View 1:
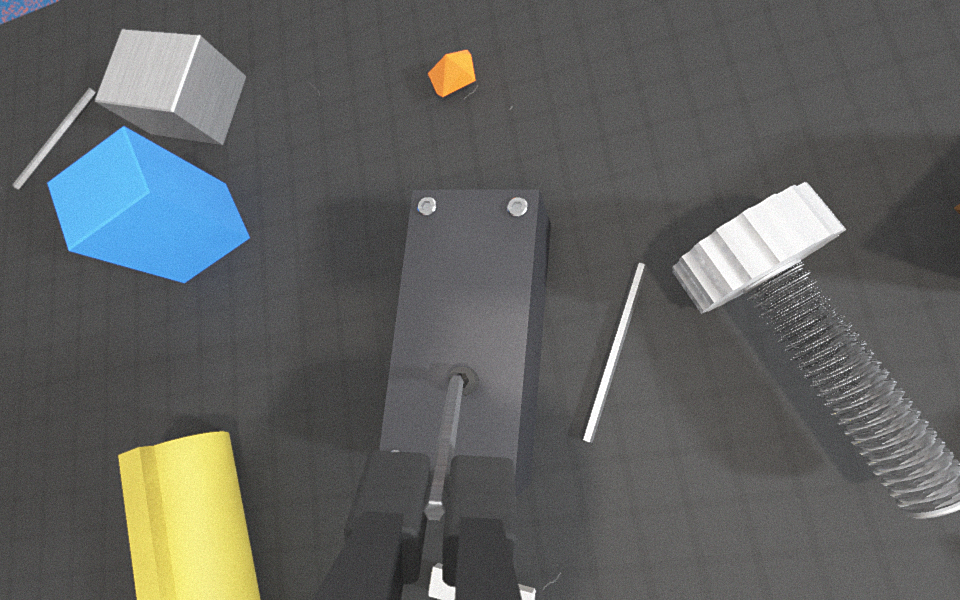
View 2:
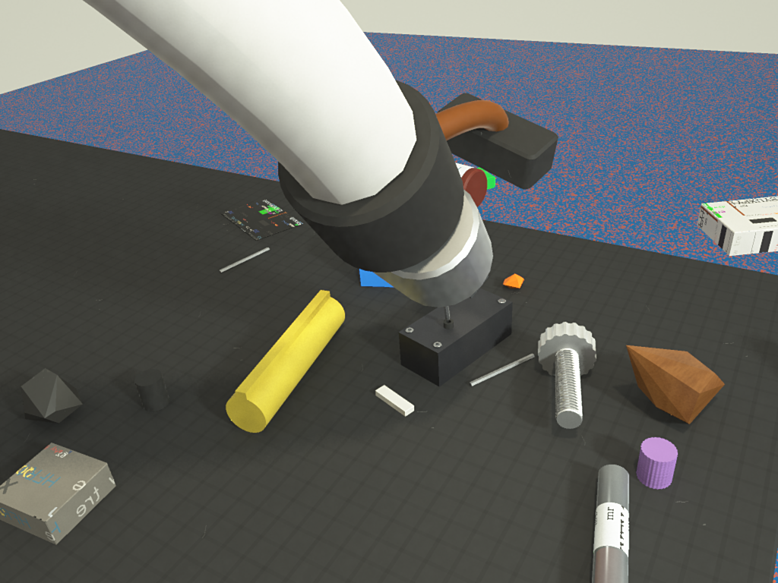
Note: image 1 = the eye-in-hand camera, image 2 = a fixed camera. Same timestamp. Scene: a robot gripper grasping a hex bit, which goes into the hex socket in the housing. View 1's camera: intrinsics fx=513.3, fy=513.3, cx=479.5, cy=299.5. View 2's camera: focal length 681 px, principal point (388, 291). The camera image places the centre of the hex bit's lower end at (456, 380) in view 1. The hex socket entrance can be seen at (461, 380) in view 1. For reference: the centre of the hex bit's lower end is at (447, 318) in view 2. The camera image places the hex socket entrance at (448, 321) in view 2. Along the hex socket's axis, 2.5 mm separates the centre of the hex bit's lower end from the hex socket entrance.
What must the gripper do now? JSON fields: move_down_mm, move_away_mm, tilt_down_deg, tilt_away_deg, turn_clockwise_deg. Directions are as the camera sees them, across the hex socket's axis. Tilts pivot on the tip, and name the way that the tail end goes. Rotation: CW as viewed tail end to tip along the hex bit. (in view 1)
{"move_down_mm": -0.2, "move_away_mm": -0.4, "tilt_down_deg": -20, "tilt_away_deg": 16, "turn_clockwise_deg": 0}
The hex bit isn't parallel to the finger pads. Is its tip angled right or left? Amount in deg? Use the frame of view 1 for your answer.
0°
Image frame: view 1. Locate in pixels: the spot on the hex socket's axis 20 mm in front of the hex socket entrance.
(435, 376)
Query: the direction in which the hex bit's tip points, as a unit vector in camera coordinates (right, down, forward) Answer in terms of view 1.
[0.01, -0.18, 0.98]
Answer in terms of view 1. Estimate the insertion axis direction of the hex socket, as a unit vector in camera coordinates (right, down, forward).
[0.24, 0.19, 0.95]
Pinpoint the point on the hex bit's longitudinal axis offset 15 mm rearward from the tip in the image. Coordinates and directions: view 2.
(446, 307)
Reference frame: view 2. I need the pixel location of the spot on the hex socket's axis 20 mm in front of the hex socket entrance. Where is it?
(447, 297)
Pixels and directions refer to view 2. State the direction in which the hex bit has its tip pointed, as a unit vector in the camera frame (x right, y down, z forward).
[0.13, 0.54, 0.83]
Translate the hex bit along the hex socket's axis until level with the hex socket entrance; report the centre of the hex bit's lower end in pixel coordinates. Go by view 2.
(447, 321)
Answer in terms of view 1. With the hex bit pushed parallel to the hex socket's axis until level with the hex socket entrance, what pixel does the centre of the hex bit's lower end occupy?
(459, 381)
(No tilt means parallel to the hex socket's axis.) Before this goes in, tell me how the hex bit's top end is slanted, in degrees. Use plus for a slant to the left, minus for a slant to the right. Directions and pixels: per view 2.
+3°
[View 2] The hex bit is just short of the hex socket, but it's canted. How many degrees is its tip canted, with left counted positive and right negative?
-3°
